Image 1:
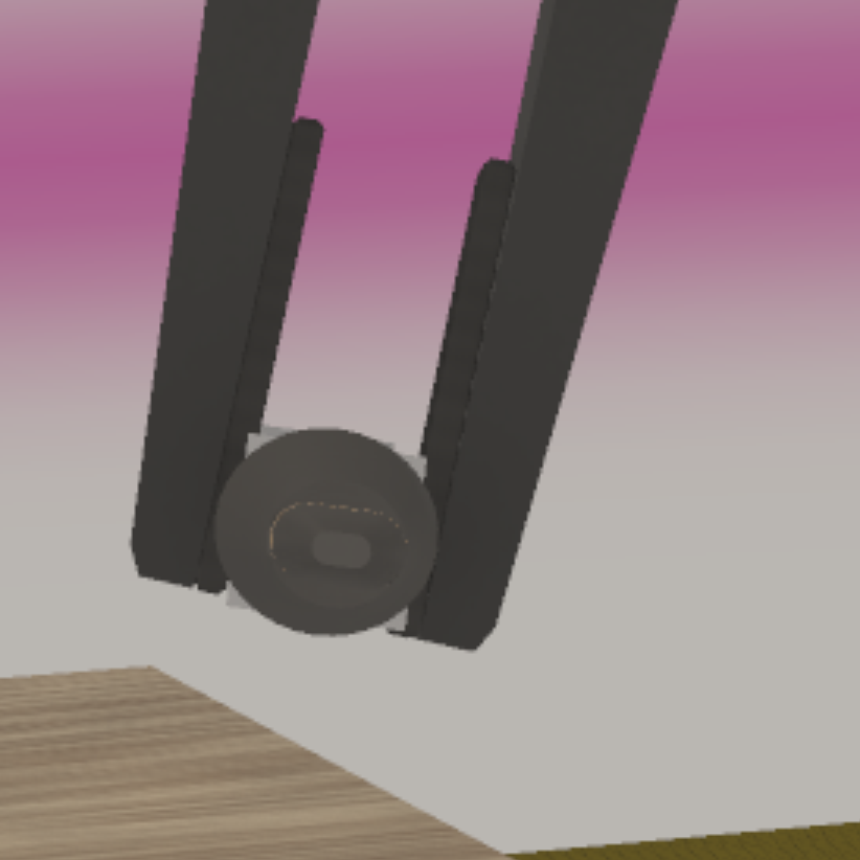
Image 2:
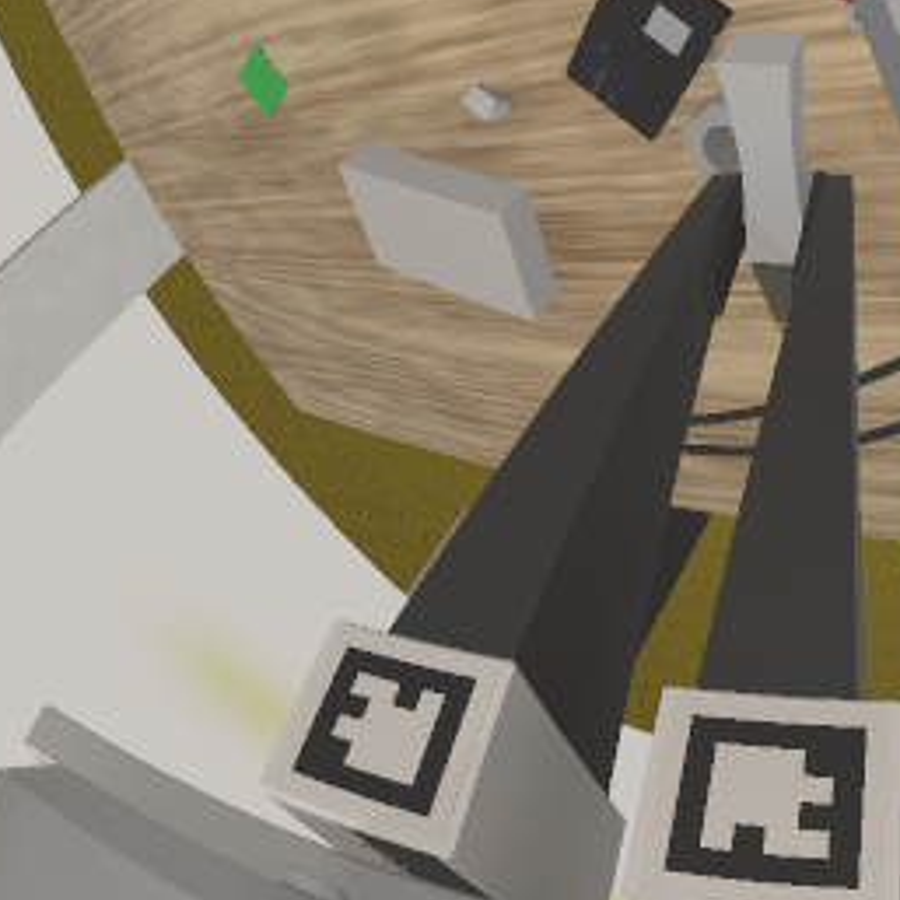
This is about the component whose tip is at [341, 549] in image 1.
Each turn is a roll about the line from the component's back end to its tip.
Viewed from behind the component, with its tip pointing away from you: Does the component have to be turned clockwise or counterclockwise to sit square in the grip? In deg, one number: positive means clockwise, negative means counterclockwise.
-5

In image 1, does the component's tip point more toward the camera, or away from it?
toward

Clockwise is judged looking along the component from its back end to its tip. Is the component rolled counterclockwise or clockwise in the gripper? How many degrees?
clockwise, 5°
